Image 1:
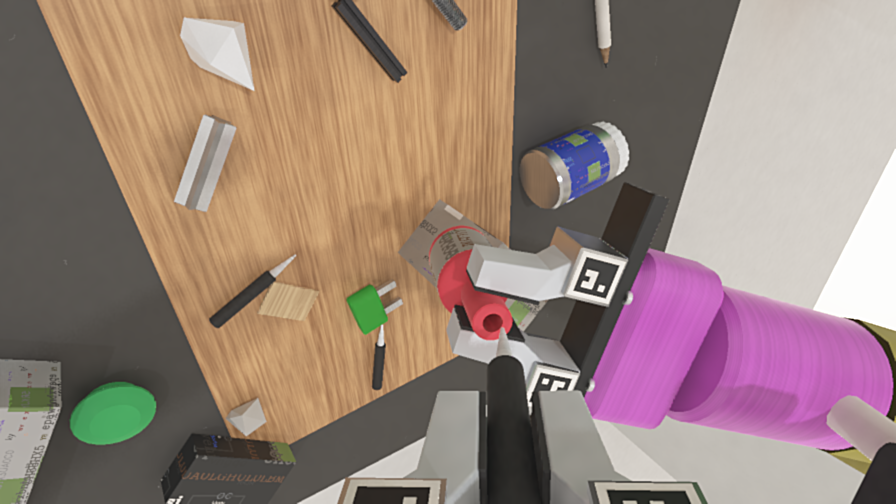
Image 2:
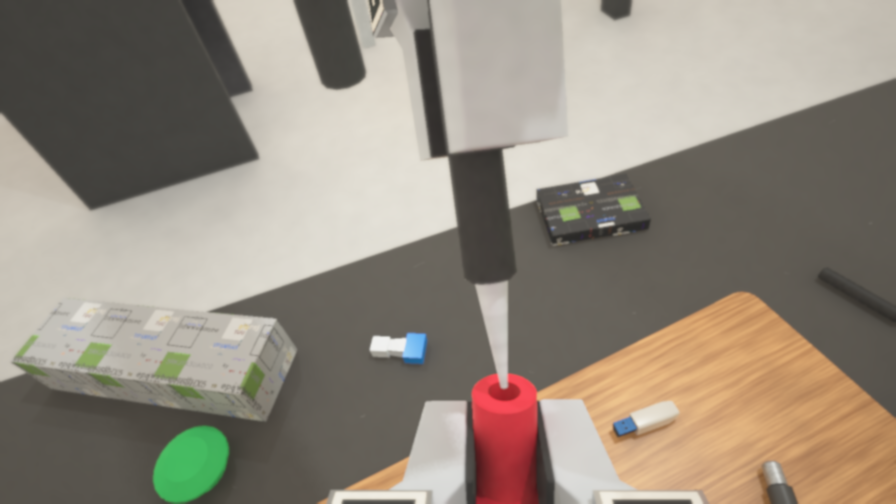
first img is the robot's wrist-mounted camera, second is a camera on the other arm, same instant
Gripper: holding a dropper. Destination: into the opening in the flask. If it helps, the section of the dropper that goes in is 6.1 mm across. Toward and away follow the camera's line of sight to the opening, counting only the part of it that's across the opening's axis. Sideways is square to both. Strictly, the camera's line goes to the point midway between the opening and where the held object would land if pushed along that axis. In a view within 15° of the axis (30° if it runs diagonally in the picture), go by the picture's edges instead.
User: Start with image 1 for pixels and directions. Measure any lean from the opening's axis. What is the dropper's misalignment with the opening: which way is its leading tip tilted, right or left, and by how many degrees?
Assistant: Right, 11 degrees

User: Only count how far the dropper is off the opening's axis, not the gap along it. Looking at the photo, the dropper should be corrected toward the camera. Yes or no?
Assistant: Yes

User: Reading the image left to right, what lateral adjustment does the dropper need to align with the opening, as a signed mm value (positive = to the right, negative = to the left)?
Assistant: -1.8 mm

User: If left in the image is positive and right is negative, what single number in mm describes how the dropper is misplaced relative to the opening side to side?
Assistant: -1.8 mm

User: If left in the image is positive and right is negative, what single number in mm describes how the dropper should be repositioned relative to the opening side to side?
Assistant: +1.8 mm
